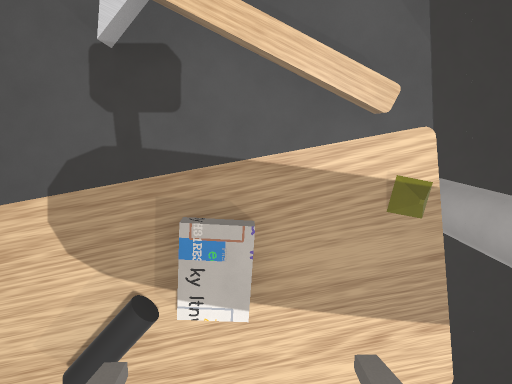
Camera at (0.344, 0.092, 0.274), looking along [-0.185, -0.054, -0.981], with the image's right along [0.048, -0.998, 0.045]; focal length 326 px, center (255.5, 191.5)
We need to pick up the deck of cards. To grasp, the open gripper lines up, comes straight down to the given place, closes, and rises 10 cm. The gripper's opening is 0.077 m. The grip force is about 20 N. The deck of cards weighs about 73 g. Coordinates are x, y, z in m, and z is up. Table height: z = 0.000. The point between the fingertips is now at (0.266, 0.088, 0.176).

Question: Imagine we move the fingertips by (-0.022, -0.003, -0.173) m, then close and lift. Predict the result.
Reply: A finger hits the deck of cards on the way in.

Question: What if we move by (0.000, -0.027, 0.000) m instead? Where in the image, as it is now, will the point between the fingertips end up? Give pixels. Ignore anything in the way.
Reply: (320, 365)

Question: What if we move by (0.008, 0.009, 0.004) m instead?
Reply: (217, 349)

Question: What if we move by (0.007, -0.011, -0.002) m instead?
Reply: (275, 342)

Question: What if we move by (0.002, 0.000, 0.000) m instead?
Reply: (243, 359)
